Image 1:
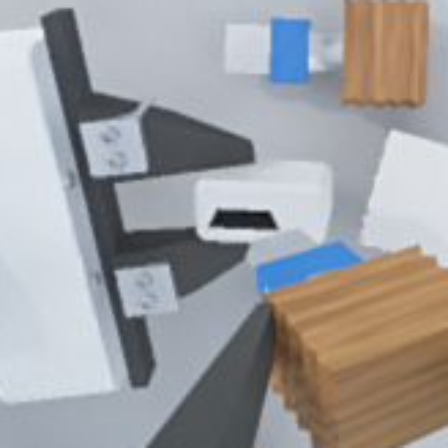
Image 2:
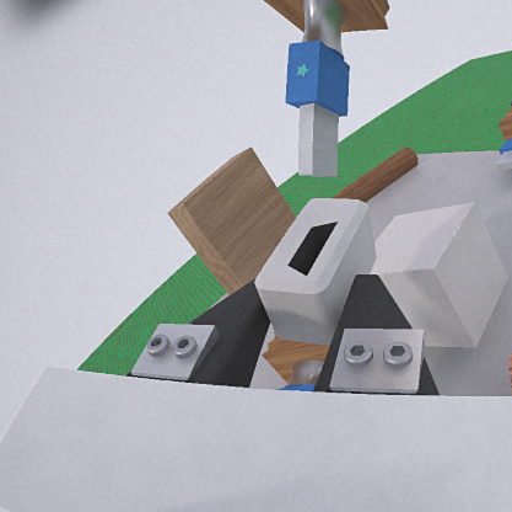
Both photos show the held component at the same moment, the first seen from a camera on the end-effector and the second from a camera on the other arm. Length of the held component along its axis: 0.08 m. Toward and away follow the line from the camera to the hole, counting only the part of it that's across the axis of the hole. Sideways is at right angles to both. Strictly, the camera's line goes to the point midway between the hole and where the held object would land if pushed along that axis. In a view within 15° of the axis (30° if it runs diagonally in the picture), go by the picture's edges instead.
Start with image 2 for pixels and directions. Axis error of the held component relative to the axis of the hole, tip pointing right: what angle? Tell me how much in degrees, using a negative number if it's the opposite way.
-13
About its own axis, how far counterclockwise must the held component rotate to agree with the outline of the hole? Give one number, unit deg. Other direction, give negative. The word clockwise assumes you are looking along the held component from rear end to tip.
-5
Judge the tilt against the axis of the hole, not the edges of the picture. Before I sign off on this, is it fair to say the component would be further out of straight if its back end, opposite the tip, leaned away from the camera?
Yes
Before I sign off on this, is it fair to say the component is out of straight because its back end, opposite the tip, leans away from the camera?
Yes
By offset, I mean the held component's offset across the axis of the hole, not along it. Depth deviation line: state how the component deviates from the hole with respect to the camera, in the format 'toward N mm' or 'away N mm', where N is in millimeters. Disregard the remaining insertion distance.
away 10.8 mm
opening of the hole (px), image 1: (243, 219)
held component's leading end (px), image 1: (275, 241)
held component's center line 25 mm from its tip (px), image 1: (311, 277)
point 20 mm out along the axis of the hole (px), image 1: (229, 250)
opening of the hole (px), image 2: (311, 246)
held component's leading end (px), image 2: (317, 175)
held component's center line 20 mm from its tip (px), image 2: (319, 101)
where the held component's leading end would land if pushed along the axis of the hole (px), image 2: (326, 219)
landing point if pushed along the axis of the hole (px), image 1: (283, 220)
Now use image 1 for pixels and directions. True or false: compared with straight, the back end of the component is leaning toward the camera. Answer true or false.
true
